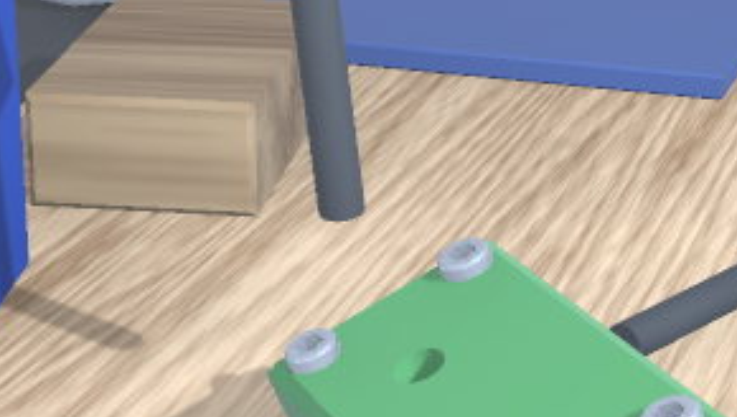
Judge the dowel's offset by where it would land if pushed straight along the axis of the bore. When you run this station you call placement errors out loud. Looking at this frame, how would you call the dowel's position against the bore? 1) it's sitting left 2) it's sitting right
1
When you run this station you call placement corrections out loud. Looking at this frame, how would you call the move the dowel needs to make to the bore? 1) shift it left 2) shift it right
2
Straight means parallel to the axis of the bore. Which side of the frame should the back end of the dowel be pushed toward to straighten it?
Left
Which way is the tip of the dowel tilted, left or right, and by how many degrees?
Left, 15.4 degrees
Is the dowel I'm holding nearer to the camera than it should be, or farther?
It's farther than it should be.
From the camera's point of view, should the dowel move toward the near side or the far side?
Toward the near side.
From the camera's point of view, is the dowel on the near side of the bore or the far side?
The far side.
